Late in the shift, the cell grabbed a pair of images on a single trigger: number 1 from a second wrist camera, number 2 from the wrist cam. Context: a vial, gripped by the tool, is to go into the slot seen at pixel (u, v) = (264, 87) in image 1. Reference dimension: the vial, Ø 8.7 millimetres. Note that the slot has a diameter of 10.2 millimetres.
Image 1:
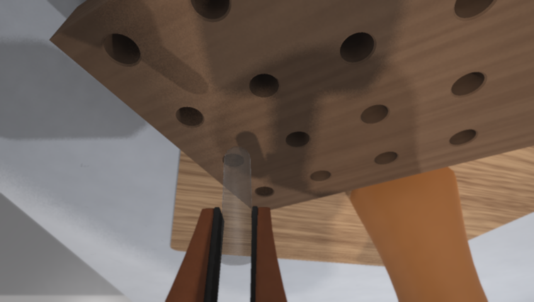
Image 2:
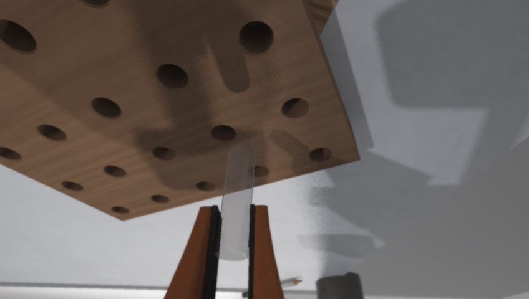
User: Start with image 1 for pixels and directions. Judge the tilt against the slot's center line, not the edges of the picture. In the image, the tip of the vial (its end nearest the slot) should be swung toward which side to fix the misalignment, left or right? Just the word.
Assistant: right
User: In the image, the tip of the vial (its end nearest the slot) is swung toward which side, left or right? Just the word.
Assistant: left
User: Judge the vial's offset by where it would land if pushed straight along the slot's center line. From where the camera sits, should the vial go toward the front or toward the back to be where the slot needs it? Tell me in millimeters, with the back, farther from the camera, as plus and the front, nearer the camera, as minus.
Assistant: -13.8 mm
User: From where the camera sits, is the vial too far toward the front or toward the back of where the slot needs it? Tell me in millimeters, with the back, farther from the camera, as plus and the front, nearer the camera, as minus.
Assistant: +13.8 mm
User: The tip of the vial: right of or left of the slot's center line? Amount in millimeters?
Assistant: Left, 8.8 mm
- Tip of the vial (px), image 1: [237, 149]
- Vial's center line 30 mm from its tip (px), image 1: [237, 233]
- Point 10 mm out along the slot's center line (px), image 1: [264, 107]
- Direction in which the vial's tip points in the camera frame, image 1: [-0.06, -0.78, 0.62]
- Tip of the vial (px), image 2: [243, 144]
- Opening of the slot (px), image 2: [223, 134]
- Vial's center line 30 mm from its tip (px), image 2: [234, 228]
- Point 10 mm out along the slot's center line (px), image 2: [221, 153]
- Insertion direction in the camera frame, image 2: [0.00, -0.78, 0.62]
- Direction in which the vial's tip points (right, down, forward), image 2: [0.04, -0.78, 0.62]
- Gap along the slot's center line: 16.5 mm
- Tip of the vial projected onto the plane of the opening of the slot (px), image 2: [245, 111]
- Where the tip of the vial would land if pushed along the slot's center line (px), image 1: [239, 115]
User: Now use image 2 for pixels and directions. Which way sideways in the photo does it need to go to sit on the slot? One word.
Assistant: left
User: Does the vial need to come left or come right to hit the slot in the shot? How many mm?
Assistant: Left, 7.5 mm
